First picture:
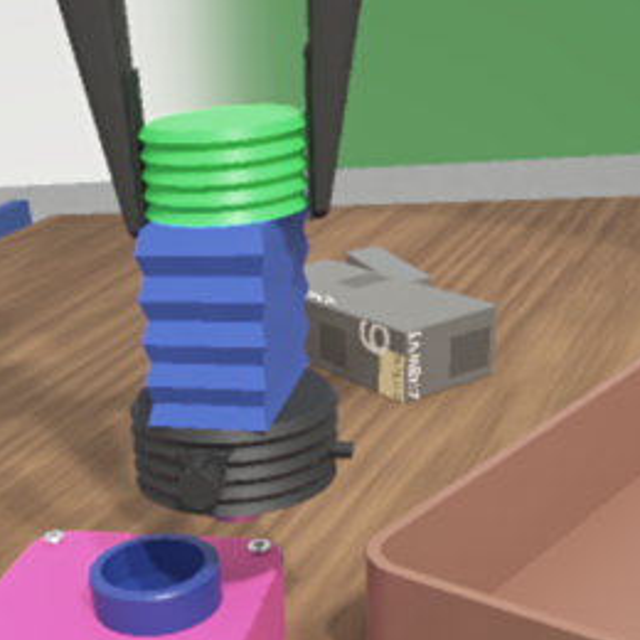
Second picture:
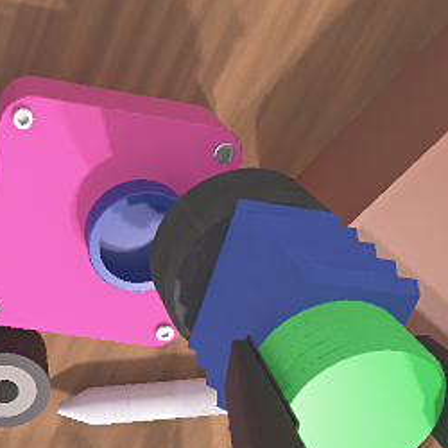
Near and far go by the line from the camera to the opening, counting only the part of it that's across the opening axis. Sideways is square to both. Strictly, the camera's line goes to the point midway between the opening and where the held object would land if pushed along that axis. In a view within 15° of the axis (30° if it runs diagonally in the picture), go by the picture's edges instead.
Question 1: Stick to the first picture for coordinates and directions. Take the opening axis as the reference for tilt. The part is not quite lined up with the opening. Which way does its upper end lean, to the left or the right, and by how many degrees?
To the right, 3°
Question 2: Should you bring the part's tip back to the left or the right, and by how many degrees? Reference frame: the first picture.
The right, 3°
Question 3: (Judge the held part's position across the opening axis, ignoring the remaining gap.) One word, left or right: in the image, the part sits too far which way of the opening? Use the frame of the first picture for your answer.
right
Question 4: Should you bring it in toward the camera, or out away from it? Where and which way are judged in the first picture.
In toward the camera
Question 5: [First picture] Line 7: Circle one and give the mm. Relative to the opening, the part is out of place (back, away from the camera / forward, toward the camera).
Back, away from the camera, 2.5 mm
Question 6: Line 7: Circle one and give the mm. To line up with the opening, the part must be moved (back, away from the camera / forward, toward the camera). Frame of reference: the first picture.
Forward, toward the camera, 2.5 mm
